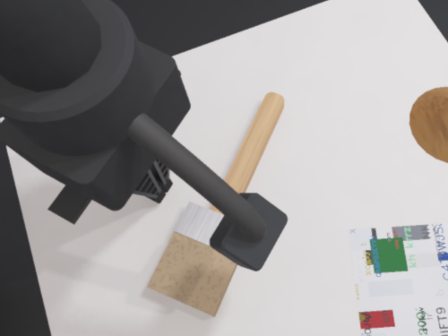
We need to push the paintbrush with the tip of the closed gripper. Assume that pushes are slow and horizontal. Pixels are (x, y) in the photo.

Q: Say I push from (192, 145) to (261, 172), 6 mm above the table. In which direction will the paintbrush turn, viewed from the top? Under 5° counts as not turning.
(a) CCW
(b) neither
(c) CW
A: c
